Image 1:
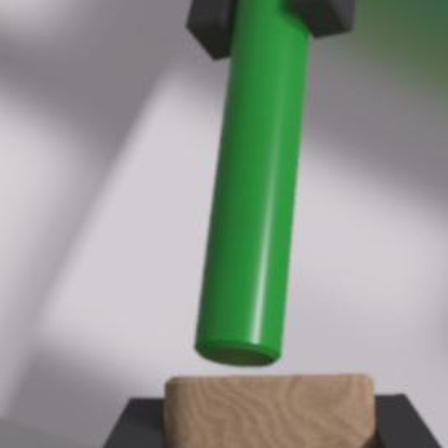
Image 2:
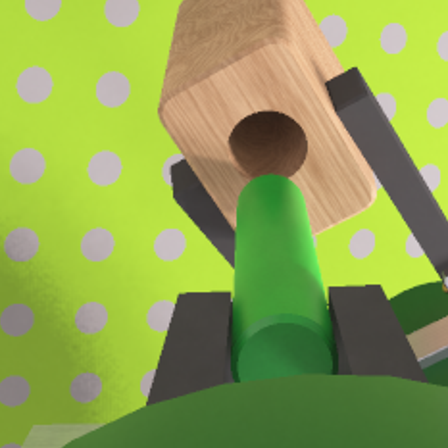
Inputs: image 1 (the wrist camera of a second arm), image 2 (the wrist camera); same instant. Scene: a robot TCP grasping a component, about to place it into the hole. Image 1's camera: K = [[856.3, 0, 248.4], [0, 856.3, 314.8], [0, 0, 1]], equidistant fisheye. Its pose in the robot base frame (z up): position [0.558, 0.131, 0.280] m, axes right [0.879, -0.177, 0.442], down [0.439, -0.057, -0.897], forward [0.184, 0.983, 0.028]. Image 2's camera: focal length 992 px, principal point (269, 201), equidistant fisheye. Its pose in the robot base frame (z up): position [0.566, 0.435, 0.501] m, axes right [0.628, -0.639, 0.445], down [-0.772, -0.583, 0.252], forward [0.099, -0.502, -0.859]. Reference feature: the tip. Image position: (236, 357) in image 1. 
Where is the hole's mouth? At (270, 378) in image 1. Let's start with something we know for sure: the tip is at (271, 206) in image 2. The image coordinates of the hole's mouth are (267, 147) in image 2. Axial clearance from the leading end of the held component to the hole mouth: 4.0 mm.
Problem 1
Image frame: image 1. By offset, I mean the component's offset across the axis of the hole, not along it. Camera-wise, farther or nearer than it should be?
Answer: Nearer
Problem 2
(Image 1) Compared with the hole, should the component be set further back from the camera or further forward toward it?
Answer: Further back
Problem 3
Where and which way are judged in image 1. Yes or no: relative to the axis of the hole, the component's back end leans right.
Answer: yes
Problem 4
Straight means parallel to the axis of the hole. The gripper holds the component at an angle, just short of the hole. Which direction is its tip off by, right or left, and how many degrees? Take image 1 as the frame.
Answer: Left, 6 degrees
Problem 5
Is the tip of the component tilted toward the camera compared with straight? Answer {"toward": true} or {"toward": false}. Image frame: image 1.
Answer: {"toward": true}
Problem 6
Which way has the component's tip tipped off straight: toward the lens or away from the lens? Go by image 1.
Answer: Toward the lens, by 12°.
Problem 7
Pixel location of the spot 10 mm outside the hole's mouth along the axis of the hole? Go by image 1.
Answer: (269, 333)
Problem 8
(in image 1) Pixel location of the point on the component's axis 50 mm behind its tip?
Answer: (259, 141)
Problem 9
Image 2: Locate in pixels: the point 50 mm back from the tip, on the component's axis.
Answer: (276, 265)
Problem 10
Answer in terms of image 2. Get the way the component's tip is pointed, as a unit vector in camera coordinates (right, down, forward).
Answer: [-0.02, -0.25, 0.97]
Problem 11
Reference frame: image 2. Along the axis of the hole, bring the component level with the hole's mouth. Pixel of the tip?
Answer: (270, 199)
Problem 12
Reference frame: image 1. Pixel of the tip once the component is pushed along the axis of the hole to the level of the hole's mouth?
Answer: (236, 377)
